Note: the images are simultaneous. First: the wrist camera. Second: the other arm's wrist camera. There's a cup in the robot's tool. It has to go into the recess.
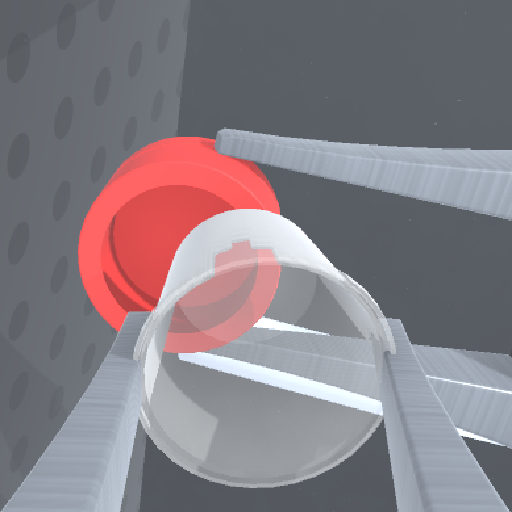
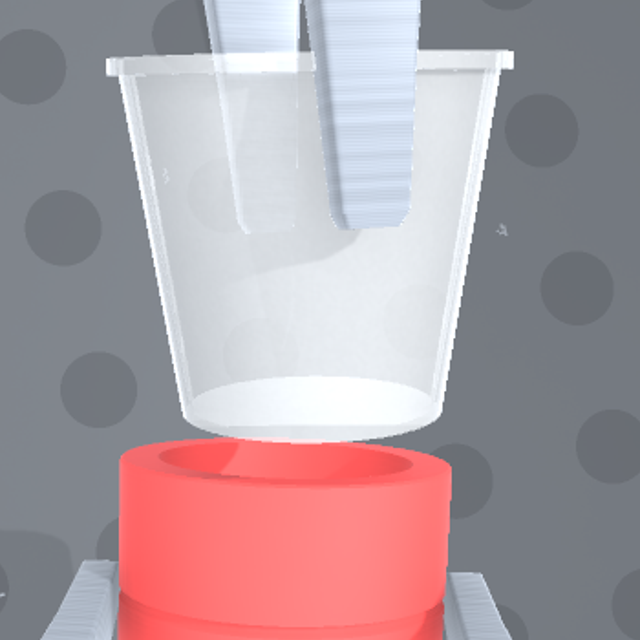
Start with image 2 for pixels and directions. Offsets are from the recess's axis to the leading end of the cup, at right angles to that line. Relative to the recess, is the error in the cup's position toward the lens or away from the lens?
Toward the lens
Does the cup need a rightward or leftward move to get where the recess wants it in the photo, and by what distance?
Leftward, 3.5 mm
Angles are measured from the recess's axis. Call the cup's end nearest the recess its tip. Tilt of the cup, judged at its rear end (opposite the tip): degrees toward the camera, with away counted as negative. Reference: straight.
8°
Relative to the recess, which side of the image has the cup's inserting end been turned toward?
Right
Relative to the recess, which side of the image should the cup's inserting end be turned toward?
Left
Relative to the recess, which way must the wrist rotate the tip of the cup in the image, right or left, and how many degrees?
Left, 3 degrees
